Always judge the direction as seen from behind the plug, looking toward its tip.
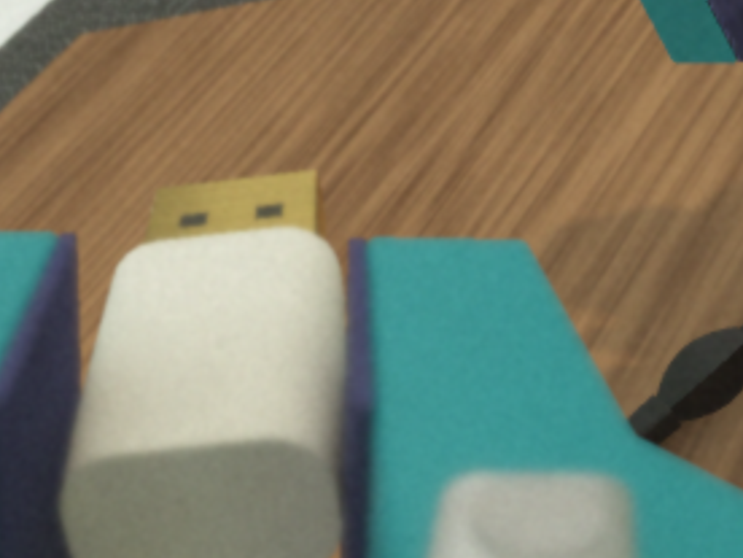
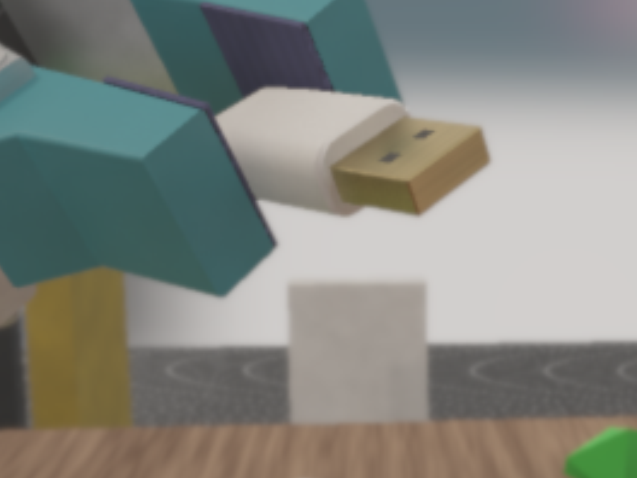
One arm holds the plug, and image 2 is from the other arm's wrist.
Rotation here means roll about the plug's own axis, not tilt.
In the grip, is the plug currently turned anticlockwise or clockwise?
Anticlockwise
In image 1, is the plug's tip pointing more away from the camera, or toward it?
Away
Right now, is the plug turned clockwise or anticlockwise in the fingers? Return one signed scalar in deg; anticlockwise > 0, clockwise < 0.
9
